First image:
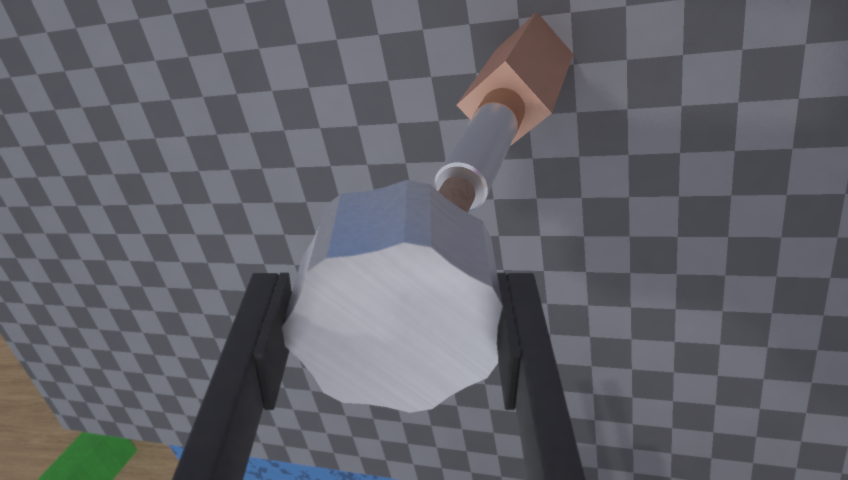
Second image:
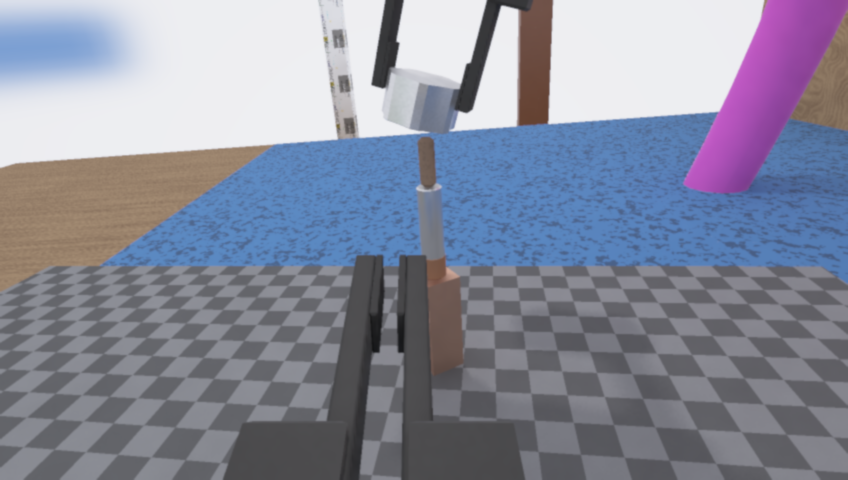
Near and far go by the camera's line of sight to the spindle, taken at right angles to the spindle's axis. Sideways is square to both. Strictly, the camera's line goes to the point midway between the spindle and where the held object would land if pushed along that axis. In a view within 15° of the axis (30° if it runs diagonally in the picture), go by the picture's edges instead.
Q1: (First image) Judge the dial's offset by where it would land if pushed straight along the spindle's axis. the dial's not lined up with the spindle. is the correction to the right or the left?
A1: to the right
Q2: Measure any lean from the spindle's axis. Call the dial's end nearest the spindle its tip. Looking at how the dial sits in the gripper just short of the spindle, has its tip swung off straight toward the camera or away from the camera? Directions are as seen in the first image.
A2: Its tip has swung 8° away from the camera.
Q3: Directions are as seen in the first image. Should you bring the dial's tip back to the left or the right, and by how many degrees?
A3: The right, 15°
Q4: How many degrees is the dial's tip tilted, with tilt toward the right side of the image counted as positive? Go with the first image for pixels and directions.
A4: -15°
